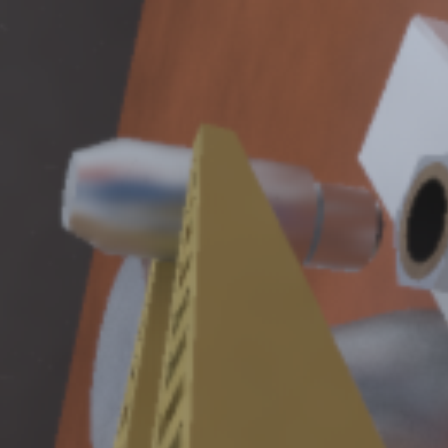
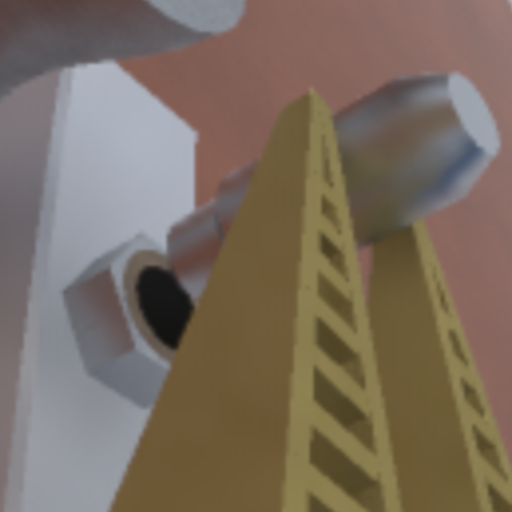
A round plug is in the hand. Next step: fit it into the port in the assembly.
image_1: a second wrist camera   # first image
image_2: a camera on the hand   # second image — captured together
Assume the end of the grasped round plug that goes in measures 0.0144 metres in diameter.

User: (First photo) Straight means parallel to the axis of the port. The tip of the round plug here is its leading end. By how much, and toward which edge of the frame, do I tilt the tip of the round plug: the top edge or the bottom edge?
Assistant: 3° toward the bottom edge
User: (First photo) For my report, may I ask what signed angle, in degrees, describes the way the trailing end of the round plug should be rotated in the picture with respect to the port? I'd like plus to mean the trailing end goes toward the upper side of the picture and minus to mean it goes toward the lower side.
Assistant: +3°
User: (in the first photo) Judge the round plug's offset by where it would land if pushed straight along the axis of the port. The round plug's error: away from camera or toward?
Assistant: Away from the camera.
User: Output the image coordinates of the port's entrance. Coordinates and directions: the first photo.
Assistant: [426, 220]
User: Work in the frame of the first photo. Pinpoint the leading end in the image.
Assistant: [370, 232]
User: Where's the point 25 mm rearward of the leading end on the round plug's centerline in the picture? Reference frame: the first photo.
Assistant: [232, 212]
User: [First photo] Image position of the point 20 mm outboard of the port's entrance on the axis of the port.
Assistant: [319, 198]
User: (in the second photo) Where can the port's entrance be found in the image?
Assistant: [167, 308]
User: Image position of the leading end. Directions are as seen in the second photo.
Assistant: [189, 267]
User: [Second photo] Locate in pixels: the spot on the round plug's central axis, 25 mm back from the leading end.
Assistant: [317, 198]
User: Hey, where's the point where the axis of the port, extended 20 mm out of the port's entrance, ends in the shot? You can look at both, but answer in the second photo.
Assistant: [267, 257]
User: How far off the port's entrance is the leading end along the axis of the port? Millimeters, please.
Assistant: 9 mm
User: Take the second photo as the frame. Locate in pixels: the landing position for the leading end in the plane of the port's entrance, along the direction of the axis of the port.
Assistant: [148, 289]
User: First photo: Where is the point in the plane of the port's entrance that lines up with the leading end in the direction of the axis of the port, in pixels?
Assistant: [414, 241]
